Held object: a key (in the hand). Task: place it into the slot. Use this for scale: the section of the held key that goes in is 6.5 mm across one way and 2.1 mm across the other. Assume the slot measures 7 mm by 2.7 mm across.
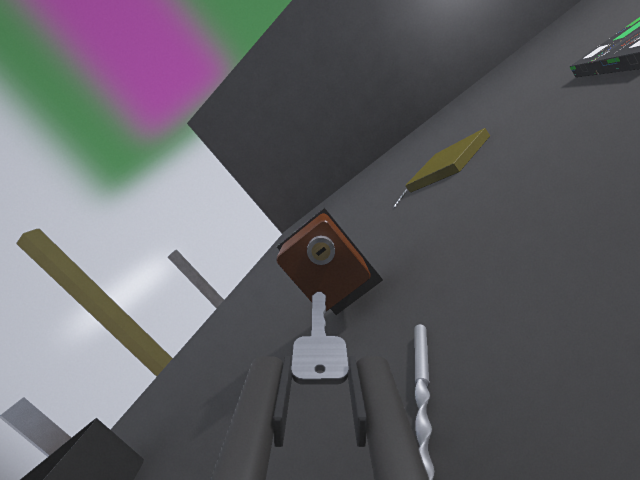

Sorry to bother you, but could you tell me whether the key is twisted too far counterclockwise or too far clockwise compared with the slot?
Clockwise
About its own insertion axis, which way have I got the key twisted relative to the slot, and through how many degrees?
Clockwise, through 39 degrees.
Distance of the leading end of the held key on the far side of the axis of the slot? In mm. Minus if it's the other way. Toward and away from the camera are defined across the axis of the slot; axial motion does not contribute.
6.4
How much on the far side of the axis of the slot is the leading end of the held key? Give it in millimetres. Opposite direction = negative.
6.4
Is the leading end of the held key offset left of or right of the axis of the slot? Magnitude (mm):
1.1 mm left
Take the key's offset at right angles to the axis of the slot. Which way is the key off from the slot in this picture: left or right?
left
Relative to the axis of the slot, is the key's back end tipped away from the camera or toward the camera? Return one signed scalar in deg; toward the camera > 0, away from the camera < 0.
-13
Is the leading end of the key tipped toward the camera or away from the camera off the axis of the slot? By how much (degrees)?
13° toward
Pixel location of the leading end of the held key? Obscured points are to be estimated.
(319, 293)
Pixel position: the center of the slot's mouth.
(321, 251)
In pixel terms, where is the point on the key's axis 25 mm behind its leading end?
(319, 329)
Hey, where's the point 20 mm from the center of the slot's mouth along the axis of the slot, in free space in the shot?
(321, 260)
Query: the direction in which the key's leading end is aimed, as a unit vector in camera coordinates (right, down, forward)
[-0.01, -0.44, 0.90]
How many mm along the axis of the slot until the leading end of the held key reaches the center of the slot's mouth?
Unclear when looking along the axis: roughly 50 to 72 mm. A look from the side would help.
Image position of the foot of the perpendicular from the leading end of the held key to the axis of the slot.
(321, 281)
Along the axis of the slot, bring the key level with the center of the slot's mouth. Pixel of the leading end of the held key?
(319, 260)
